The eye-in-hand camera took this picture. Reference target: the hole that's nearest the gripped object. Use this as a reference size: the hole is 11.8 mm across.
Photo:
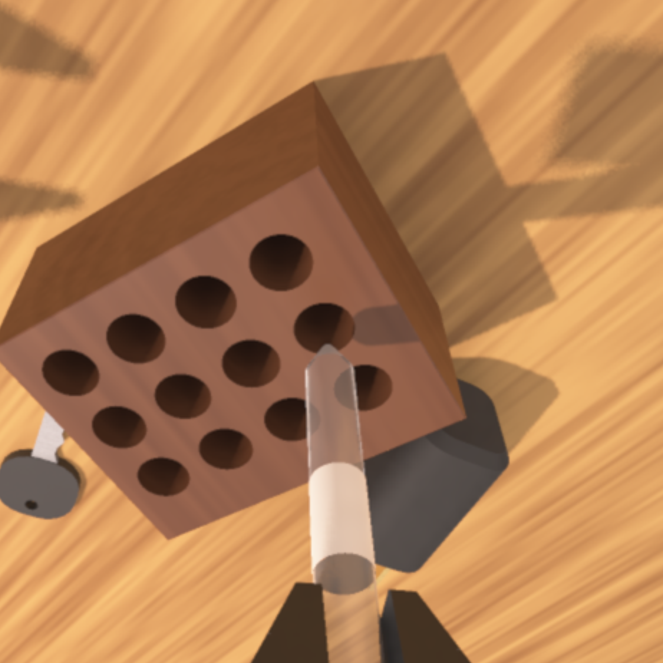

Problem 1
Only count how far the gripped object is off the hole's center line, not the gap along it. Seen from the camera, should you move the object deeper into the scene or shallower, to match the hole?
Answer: Shallower
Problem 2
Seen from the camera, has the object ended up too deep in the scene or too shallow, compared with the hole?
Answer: Too deep
